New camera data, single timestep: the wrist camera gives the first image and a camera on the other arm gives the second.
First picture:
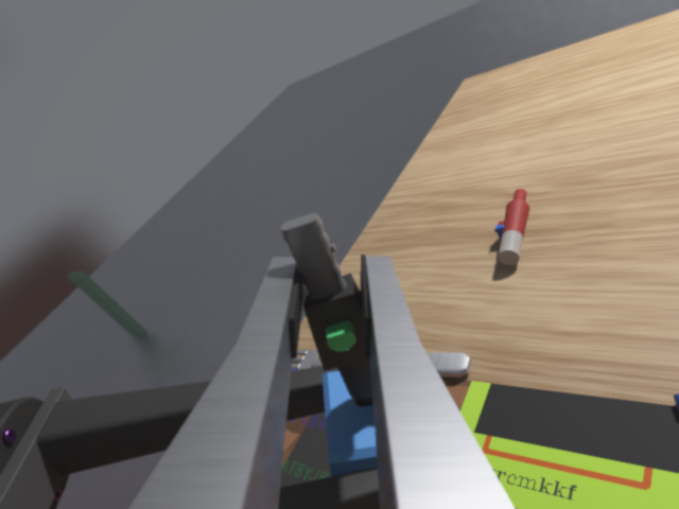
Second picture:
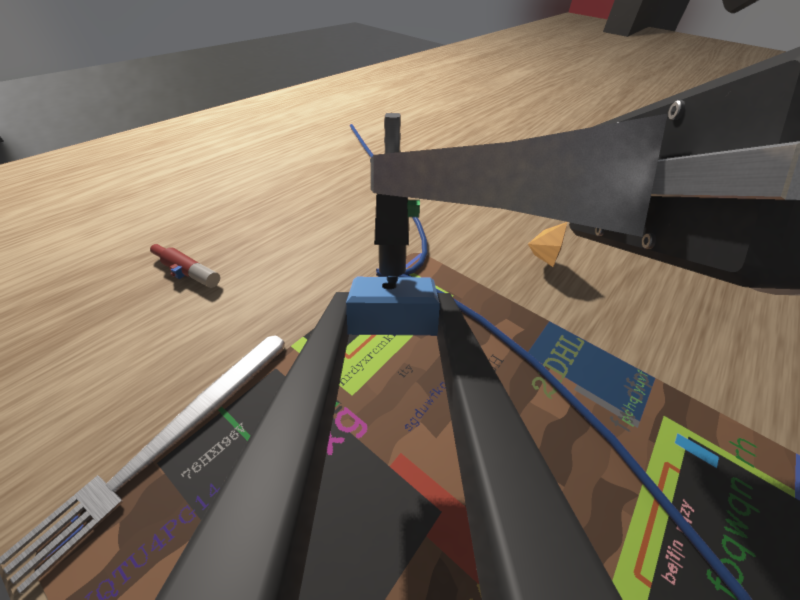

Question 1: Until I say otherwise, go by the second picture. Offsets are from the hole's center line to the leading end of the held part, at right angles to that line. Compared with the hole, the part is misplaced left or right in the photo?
Right
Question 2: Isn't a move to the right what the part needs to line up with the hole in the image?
No
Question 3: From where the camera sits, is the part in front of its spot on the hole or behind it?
behind
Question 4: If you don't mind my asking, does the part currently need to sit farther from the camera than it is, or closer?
closer
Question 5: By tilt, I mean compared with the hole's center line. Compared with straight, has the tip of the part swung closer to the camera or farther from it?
farther
